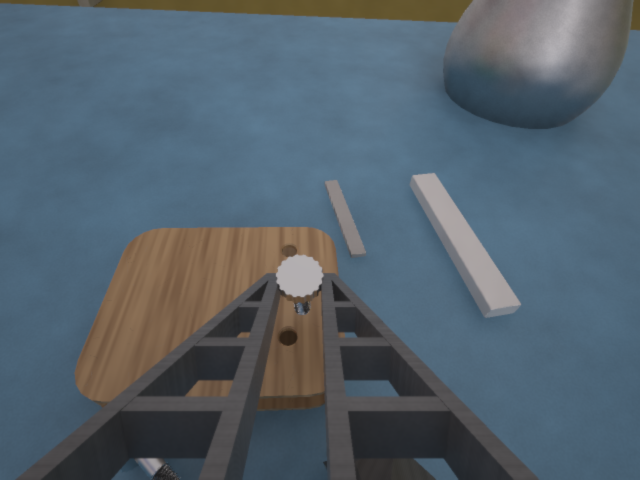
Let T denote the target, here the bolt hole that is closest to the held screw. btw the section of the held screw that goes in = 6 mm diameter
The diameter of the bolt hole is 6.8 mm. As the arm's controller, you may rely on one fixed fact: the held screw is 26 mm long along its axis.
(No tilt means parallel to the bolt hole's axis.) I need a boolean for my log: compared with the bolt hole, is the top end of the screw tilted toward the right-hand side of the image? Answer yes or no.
no
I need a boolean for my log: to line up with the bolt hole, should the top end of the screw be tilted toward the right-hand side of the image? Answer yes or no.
yes
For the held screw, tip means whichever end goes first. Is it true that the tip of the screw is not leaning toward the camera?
Yes
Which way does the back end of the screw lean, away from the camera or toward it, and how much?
Toward the camera, 7.3 degrees.
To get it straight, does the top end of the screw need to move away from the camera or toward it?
Away
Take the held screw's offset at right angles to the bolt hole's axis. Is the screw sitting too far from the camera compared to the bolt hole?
Yes
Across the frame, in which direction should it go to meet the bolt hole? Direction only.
left
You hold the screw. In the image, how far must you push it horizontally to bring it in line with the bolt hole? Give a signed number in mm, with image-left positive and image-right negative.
+5.4 mm
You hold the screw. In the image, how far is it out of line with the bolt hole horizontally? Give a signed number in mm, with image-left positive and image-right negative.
-5.4 mm
